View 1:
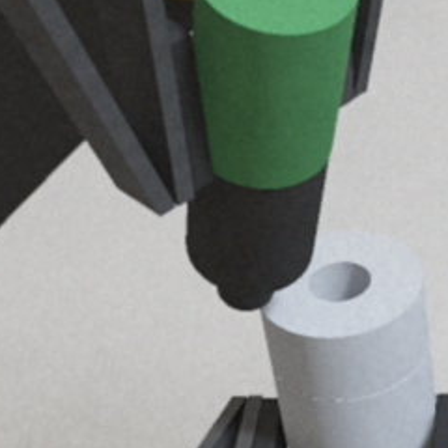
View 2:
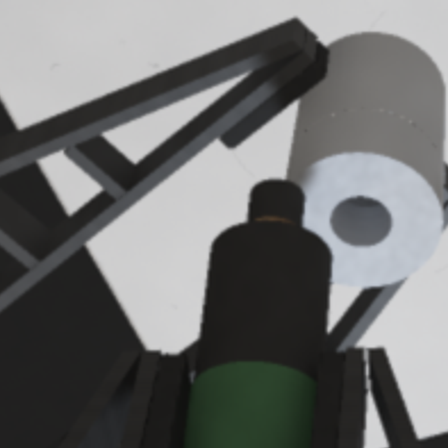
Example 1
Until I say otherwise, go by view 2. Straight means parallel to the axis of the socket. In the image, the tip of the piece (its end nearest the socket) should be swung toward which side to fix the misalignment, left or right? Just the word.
right
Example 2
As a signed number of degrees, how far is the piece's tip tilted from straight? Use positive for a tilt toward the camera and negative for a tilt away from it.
+19.4°
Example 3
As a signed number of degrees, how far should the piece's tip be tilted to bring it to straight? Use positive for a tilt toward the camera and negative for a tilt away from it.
-19.4°
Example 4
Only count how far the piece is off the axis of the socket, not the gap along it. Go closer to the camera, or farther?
Farther.
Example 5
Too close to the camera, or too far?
Too close.
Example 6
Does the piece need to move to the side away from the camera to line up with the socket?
Yes
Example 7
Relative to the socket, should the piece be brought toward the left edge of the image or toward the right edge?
It should be brought toward the right edge.
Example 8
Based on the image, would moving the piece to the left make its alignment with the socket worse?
Yes
